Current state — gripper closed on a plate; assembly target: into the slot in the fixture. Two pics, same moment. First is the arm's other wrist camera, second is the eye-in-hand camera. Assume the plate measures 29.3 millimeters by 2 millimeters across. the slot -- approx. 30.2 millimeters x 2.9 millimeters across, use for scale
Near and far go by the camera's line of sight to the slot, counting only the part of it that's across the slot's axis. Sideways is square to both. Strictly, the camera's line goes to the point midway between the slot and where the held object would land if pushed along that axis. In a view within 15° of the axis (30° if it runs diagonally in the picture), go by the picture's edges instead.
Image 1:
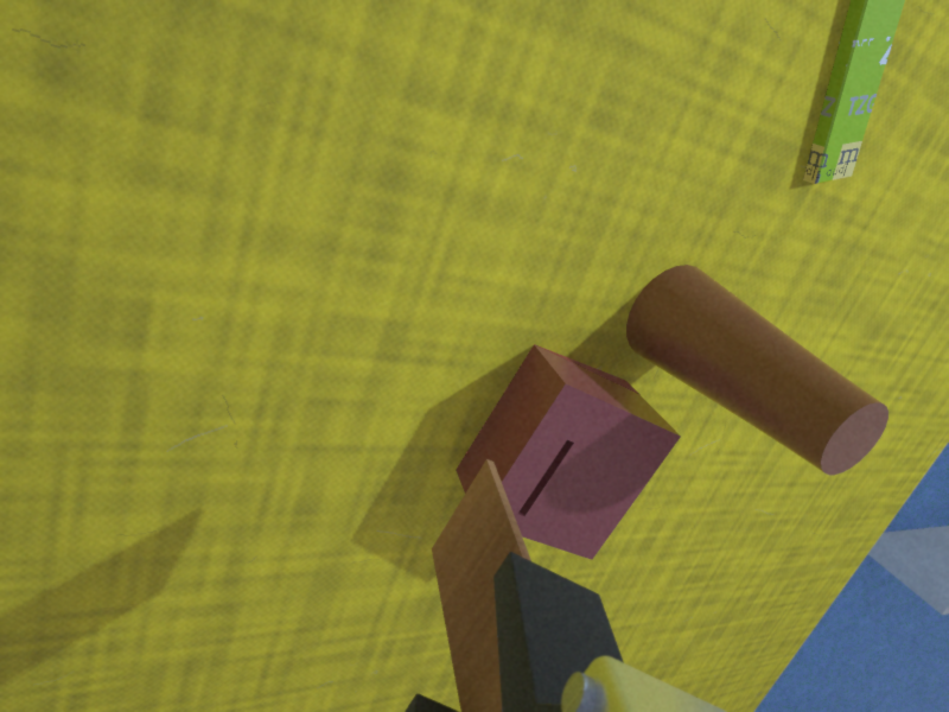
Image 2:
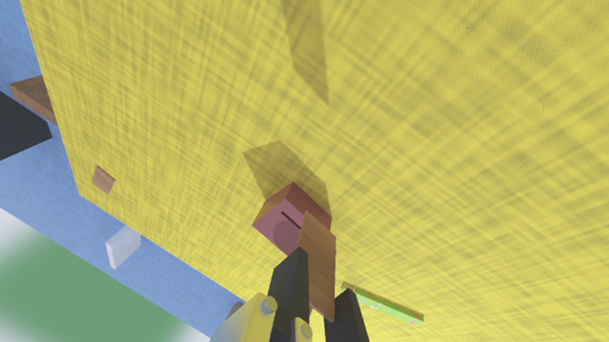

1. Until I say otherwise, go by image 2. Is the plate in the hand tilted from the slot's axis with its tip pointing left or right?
Left
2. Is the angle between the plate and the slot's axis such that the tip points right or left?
Left
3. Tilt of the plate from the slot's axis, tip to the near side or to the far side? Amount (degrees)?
4° to the far side
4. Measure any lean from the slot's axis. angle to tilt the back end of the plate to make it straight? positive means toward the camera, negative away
-4°
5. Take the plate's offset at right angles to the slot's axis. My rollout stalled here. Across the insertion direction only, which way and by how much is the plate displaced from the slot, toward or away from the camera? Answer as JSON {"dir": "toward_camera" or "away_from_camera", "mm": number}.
{"dir": "toward_camera", "mm": 34.2}
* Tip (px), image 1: [461, 505]
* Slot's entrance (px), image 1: [545, 478]
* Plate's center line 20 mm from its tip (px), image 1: [475, 556]
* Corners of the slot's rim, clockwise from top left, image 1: [567, 439], [574, 442], [524, 516], [517, 514]
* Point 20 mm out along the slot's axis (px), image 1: [568, 518]
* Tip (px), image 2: [320, 224]
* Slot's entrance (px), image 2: [293, 222]
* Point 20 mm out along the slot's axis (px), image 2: [288, 238]
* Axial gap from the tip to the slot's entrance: 31.2 mm
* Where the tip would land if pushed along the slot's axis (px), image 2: [326, 199]
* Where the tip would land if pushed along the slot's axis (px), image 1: [437, 441]
